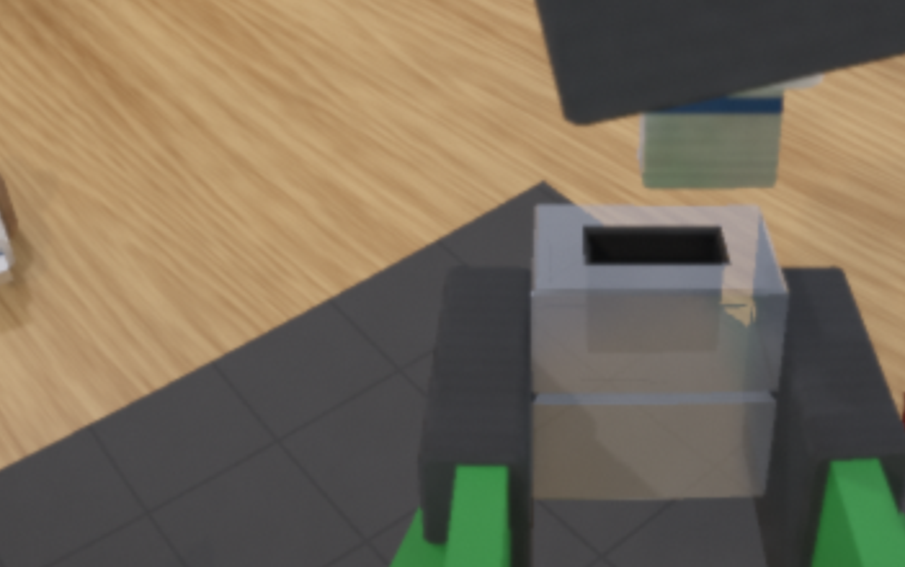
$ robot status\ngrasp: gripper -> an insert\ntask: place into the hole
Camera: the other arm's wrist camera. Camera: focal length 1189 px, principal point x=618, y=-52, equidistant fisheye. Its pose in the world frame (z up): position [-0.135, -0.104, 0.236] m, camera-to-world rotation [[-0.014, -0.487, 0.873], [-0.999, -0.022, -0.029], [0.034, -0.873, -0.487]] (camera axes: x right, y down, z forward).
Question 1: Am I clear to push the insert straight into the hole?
No. Shift the insert 0.38 cm to the left and 0.92 cm away from the viewer. Then push it straight in.
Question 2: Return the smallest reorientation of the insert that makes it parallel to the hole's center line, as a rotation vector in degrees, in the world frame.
[0, 0, 0]
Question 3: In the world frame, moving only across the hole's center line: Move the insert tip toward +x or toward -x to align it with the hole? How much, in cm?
+x, 0.92 cm
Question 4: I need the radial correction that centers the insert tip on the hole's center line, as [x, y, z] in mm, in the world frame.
[9.2, 2.9, -2.3]
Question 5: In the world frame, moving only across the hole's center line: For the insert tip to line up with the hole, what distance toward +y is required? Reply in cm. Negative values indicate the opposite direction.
+0.29
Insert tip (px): x=705, y=175
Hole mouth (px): x=654, y=244
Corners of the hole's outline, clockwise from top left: x=588, y=227, x=716, y=228, x=724, y=261, x=589, y=261
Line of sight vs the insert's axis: 64°
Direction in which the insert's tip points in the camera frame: [-0.03, 0.96, 0.26]
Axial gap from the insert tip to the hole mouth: 1.15 cm
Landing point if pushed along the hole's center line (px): x=697, y=302
